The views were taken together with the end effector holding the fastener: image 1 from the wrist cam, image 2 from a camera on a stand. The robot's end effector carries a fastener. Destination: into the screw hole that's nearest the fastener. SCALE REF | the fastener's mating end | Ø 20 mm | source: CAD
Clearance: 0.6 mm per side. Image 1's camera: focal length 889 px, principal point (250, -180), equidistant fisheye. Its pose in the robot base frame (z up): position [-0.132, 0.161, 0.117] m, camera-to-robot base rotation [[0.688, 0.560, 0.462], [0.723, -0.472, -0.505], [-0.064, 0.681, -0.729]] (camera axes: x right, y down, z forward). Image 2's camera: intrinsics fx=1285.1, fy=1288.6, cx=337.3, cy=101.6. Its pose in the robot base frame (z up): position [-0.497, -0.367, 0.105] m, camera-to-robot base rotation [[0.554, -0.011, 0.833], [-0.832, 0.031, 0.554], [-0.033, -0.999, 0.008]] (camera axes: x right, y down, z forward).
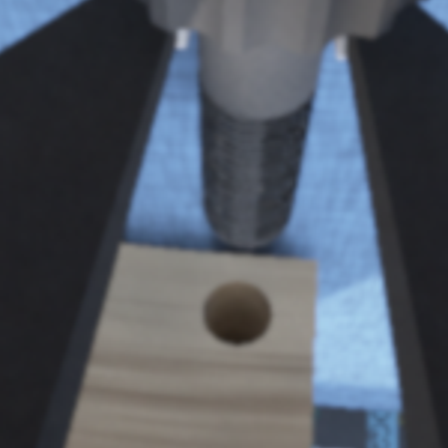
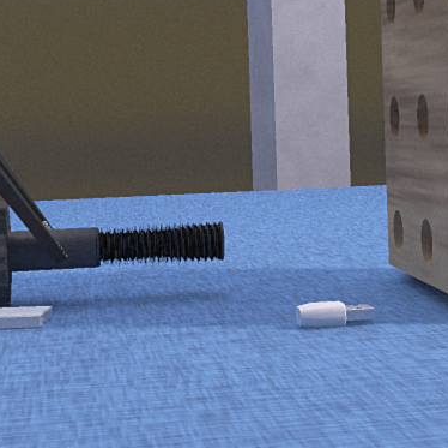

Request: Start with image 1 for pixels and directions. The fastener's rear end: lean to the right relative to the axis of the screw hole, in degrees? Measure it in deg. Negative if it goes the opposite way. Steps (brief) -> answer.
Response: Tip at (247, 206)
50 mm back along its center line: (256, 97)
If it were straight, that would be at (258, 97)
The difference has a component of 1.8 px to the left
At about 5.95 px/mm, that's 1.8 / 5.95 = 0.3 mm
Its rear end leans asin(0.3 / 50) = 0° that way
Final answer: 0
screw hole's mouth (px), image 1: (237, 313)
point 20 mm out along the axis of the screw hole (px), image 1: (239, 295)
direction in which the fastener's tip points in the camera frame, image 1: [-0.03, 0.73, 0.68]
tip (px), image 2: (222, 240)
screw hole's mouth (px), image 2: (398, 230)
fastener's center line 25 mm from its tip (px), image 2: (171, 243)
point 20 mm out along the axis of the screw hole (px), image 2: (359, 232)
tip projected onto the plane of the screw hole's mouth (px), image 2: (398, 232)
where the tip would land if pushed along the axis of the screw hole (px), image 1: (237, 311)
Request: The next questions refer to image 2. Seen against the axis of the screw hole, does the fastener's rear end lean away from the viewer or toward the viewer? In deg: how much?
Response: 0°
